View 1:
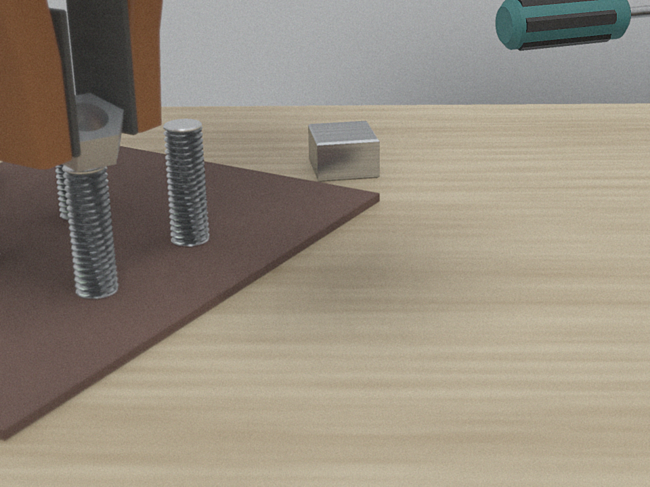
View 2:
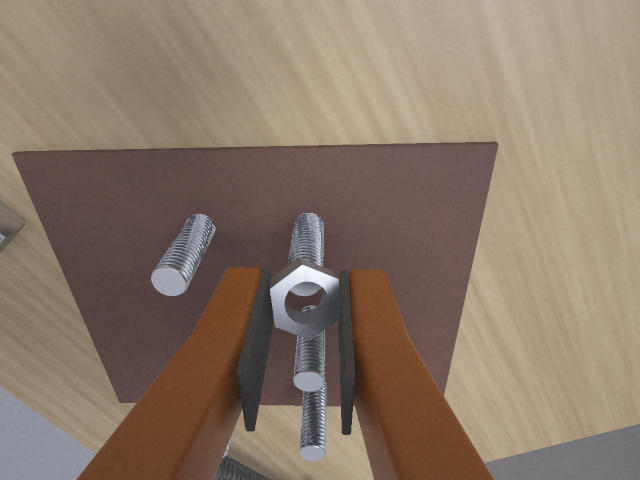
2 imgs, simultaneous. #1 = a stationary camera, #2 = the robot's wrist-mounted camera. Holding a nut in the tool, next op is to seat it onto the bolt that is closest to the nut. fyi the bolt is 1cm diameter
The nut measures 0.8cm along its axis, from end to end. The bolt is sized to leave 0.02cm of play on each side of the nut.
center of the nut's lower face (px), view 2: (303, 292)
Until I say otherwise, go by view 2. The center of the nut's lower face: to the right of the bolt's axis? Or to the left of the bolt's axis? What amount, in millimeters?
0.0 mm
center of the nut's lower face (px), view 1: (82, 147)
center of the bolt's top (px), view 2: (303, 282)
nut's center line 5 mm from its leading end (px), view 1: (83, 129)
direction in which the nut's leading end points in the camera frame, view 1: [-0.19, 0.74, 0.65]
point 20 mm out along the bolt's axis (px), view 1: (75, 77)
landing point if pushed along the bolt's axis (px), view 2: (304, 282)
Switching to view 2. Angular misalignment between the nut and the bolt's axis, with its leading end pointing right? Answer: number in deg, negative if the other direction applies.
-7
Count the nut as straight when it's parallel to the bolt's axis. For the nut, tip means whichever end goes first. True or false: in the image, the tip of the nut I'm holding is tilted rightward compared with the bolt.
False
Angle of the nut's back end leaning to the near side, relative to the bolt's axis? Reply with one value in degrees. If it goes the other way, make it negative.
21
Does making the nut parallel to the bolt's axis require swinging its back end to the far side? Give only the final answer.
yes
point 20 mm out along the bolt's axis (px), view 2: (298, 337)
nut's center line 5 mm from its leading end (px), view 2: (305, 298)
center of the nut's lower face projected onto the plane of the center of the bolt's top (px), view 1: (84, 164)
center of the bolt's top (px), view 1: (84, 164)
